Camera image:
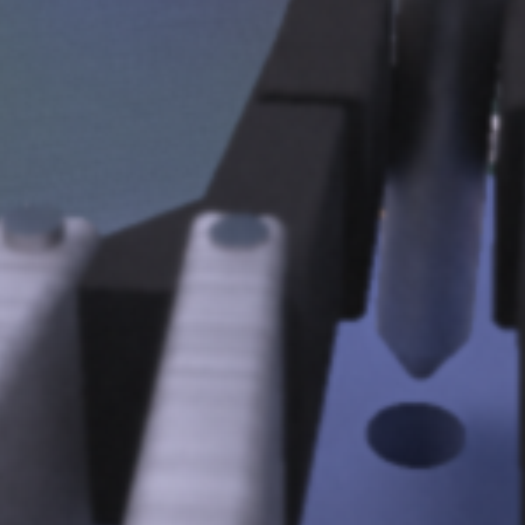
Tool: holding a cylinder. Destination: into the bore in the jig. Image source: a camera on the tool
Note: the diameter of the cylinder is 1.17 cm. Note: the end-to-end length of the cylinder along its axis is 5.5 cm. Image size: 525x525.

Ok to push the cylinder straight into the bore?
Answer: Yes. It's lined up and straight, so push it straight in.
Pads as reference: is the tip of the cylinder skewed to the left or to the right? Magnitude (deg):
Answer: Left, 2°
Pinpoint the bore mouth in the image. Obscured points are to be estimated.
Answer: [416, 434]
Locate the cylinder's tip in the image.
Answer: [419, 371]
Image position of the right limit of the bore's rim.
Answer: [466, 437]
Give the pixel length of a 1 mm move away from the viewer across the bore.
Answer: 5.3
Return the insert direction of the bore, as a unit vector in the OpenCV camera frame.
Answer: [-0.05, 0.91, 0.41]
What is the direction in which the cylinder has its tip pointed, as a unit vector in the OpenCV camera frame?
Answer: [-0.07, 0.89, 0.44]
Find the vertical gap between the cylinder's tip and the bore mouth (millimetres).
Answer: 10 mm
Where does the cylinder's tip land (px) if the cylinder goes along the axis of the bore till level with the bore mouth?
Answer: [416, 434]
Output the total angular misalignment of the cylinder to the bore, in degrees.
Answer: 2°
